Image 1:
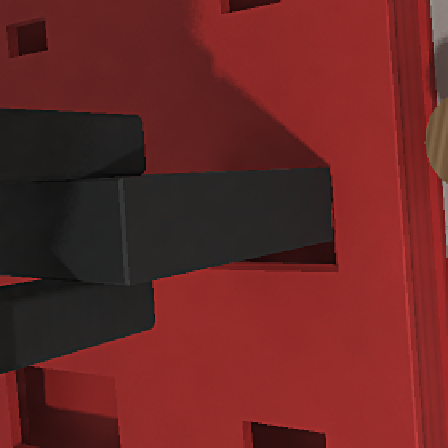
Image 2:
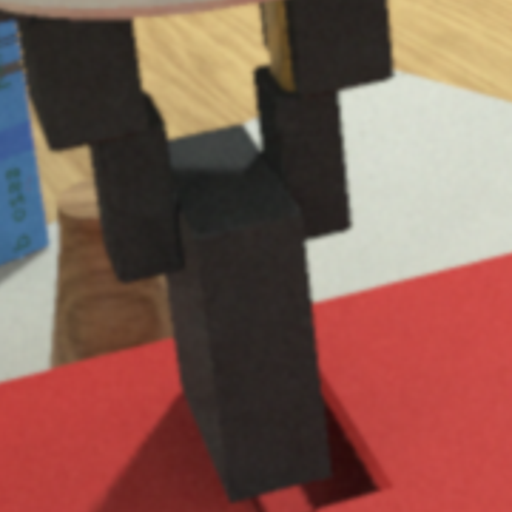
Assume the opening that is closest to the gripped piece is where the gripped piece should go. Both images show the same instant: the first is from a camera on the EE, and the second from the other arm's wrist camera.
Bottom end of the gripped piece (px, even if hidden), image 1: (274, 203)
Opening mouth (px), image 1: (266, 224)
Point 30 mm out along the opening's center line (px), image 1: (141, 245)
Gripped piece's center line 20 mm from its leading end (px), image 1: (196, 213)
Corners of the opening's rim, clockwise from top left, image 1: (207, 186), (326, 180), (332, 265), (213, 263)
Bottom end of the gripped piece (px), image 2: (252, 430)
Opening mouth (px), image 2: (286, 435)
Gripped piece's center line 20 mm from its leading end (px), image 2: (238, 322)
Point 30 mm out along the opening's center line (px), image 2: (267, 268)
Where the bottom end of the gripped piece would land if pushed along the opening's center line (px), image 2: (252, 432)
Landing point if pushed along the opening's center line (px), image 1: (275, 203)
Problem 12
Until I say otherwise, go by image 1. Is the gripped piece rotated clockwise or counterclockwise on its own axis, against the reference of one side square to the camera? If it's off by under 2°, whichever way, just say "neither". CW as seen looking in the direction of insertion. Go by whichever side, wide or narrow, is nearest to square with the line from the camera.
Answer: Clockwise
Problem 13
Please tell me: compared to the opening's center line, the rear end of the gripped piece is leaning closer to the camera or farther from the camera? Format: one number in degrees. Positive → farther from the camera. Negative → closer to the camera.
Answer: +1
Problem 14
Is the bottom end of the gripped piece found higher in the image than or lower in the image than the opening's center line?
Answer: Higher
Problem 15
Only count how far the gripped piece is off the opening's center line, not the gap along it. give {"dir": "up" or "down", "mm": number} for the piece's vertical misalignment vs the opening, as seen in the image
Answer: {"dir": "up", "mm": 4.3}
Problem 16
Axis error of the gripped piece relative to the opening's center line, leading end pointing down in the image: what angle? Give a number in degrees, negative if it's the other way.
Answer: 0
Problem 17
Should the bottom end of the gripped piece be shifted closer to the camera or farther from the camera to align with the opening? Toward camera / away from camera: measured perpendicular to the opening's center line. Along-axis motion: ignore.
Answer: Farther
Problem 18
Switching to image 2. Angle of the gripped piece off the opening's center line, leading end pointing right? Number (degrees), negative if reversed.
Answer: 0
